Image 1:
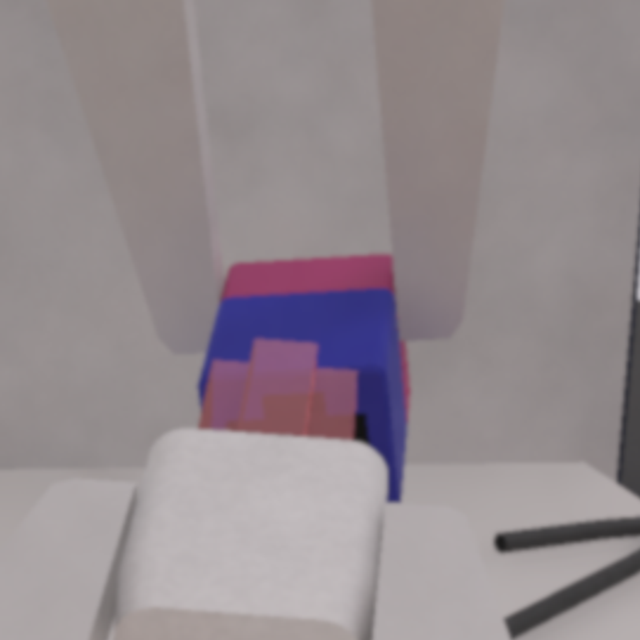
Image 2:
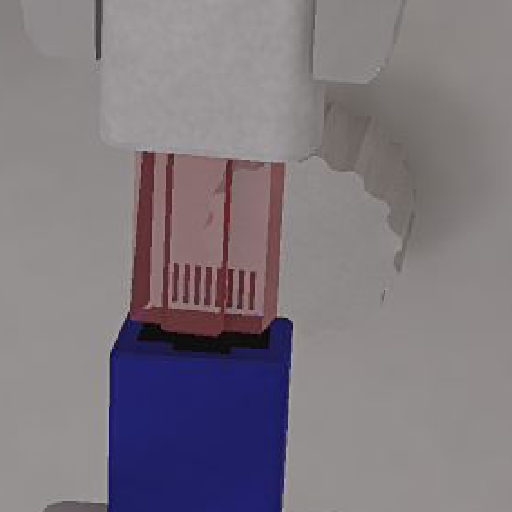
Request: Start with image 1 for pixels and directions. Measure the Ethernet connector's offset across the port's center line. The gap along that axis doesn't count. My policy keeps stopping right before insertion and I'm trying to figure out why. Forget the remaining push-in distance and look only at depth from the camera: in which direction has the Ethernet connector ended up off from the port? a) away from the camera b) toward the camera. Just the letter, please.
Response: b
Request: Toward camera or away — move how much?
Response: 6 mm away from the camera.
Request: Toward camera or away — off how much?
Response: 6 mm toward the camera.
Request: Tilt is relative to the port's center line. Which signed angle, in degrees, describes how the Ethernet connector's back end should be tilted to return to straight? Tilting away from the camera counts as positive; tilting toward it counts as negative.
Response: -2°
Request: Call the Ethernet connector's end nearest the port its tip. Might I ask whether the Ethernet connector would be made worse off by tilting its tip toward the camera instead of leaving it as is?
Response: Yes
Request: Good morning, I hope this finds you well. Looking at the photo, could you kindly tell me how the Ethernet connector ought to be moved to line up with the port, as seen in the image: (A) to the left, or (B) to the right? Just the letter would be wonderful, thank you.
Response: B
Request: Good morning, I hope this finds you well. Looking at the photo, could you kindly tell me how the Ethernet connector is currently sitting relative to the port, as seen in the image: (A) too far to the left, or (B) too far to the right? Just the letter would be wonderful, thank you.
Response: A
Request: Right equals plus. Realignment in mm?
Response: 2 mm
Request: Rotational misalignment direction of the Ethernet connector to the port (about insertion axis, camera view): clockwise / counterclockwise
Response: clockwise
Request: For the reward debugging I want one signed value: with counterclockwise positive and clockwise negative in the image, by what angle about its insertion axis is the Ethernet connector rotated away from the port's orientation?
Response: -9°
